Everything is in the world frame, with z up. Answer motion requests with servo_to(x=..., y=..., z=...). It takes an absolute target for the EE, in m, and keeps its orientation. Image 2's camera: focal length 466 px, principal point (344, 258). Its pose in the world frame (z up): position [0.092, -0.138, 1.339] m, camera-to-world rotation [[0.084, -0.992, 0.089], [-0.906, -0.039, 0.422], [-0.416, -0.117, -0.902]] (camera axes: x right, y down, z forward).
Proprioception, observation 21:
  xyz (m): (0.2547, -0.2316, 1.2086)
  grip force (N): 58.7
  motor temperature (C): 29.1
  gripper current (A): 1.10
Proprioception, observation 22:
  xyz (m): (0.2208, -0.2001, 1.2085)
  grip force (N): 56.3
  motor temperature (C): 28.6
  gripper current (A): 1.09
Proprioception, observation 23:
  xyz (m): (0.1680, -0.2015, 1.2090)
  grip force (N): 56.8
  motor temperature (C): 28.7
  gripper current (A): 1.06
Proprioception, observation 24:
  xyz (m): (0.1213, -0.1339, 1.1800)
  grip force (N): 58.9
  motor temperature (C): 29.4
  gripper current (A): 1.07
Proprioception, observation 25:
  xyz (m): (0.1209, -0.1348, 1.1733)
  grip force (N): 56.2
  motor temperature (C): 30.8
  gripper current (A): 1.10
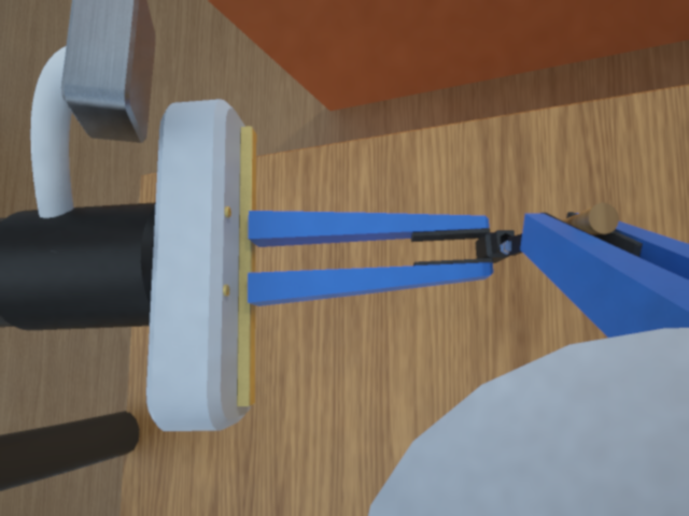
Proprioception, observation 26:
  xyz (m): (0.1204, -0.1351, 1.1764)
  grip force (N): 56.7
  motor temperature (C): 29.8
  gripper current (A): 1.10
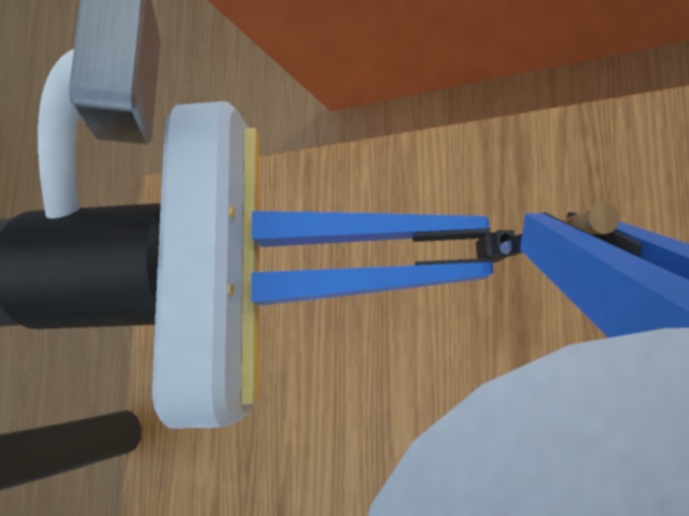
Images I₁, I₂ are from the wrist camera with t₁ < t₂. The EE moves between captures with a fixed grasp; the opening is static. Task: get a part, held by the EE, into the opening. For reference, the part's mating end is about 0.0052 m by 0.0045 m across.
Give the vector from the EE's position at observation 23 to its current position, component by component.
(-0.0476, 0.0664, -0.0326)

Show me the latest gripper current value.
1.10 A
